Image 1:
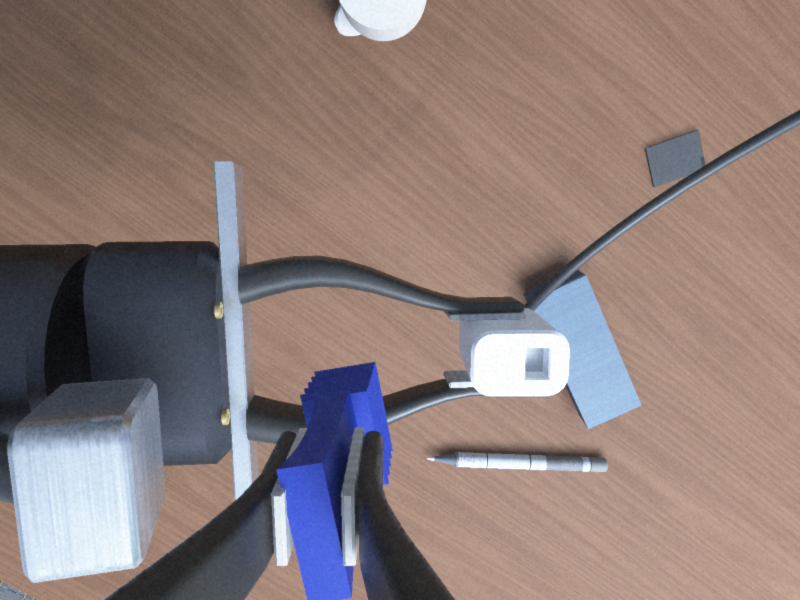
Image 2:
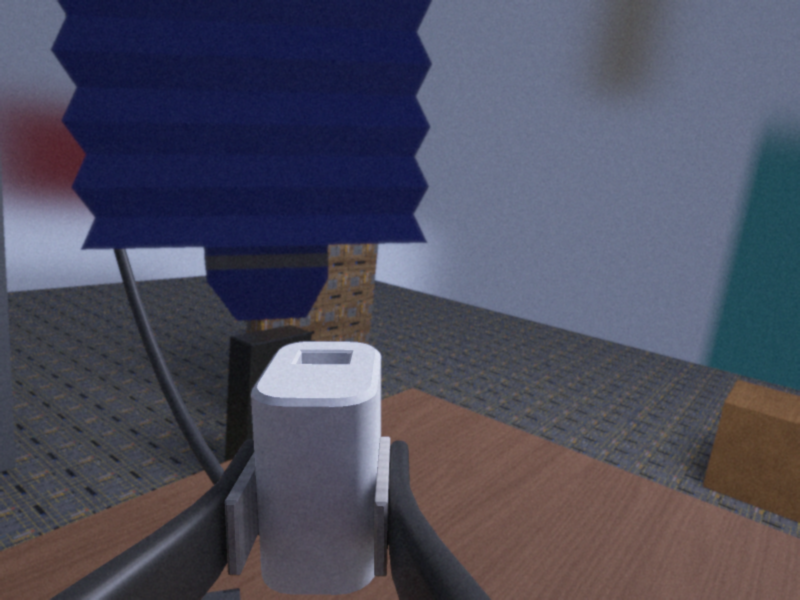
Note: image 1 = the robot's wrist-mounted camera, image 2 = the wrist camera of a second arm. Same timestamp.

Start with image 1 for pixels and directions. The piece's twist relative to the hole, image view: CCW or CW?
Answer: CCW

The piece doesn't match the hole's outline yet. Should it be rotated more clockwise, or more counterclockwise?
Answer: It should be rotated more clockwise.

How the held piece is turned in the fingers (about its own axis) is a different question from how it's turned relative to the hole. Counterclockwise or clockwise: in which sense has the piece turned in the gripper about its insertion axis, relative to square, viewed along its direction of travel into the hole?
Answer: Counterclockwise

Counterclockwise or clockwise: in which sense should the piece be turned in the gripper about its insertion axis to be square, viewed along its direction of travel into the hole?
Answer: Clockwise

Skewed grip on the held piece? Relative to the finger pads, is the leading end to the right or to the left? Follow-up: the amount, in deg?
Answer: right, 2°

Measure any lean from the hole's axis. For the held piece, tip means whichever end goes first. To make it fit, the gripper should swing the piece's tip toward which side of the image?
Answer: Left

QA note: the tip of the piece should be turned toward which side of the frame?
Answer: Left
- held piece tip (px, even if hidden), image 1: (357, 401)
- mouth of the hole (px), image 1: (537, 363)
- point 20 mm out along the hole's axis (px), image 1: (555, 384)
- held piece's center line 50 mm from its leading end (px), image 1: (324, 503)
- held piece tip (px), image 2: (273, 312)
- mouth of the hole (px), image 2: (323, 356)
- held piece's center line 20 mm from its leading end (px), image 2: (259, 66)
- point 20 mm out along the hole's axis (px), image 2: (321, 252)
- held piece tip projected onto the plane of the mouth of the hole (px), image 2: (283, 541)
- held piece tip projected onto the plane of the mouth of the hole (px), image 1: (363, 374)
